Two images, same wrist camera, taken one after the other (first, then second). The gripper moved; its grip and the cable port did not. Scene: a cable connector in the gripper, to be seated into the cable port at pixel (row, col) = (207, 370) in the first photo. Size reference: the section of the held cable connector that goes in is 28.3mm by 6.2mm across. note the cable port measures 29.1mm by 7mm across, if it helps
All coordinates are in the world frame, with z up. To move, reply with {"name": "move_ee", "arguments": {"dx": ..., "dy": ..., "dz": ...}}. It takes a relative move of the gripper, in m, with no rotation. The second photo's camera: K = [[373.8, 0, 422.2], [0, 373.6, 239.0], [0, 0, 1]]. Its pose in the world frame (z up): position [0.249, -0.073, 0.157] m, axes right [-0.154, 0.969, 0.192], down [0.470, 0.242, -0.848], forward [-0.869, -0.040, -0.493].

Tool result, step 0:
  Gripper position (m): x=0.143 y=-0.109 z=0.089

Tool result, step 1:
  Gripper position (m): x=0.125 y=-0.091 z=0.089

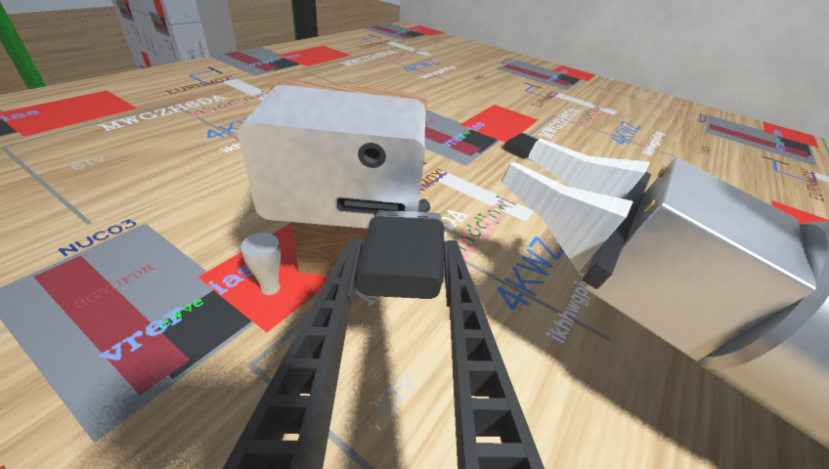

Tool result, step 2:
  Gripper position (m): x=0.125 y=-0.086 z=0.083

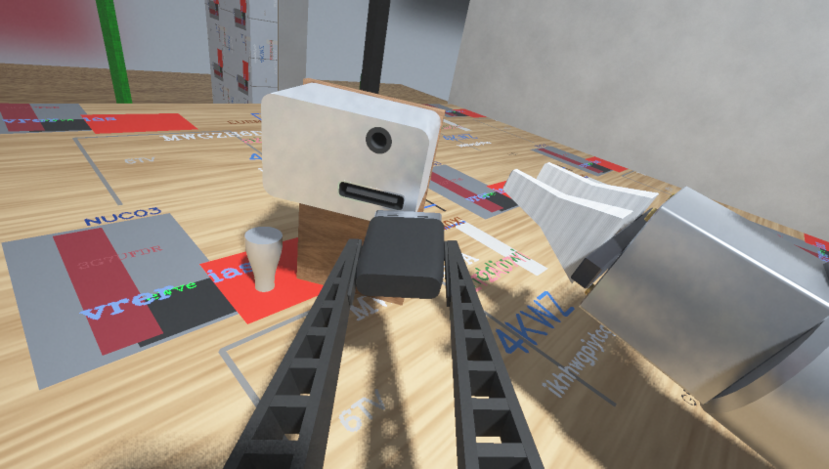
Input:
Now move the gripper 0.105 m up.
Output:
{"name": "move_ee", "arguments": {"dx": 0.000, "dy": 0.000, "dz": 0.105}}
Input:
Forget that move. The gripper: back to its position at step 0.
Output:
{"name": "move_ee", "arguments": {"dx": 0.018, "dy": -0.023, "dz": 0.006}}
